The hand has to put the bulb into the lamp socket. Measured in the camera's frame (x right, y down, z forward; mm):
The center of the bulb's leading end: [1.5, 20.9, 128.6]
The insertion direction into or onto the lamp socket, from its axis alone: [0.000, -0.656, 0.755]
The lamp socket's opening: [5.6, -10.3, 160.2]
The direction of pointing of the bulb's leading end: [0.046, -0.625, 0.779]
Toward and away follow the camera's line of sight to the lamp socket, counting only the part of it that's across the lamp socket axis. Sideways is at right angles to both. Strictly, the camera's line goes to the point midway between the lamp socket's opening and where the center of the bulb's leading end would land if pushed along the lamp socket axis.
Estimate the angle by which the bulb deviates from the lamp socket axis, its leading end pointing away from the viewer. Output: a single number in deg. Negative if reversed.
2
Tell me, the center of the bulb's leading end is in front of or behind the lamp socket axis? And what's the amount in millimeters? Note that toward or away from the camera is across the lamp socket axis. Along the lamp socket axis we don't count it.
behind, 2.6 mm
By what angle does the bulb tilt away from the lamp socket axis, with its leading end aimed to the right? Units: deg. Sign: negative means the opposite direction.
3
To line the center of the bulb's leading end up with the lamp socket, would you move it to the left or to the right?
right
